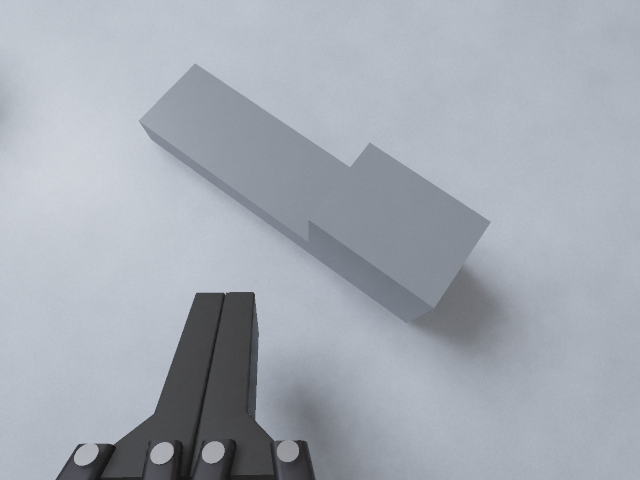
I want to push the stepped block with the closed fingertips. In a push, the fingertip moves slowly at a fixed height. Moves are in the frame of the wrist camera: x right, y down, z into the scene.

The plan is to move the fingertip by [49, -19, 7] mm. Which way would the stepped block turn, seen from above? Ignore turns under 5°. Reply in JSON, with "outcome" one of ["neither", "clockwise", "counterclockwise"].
{"outcome": "counterclockwise"}
